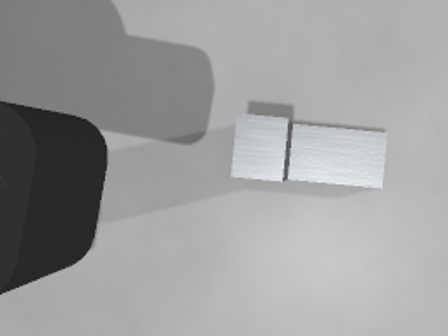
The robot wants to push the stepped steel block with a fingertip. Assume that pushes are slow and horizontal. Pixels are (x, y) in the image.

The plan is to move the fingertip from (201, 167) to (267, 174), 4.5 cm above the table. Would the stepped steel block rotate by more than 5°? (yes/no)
yes
